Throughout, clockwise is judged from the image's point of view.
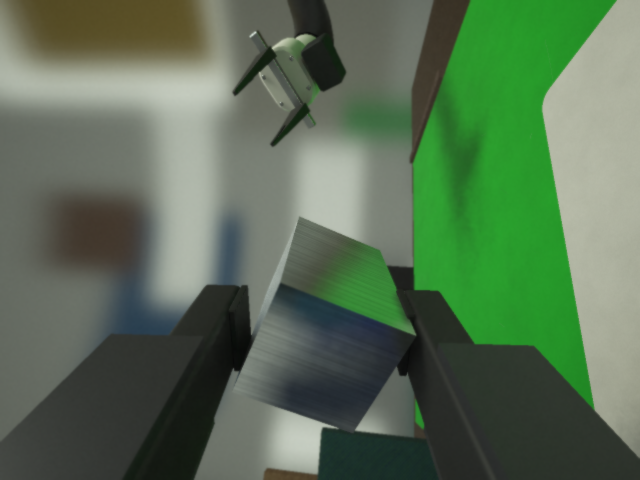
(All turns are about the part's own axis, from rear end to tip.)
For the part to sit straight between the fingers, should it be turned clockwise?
no
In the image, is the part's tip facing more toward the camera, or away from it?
away
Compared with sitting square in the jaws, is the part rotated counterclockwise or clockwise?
clockwise
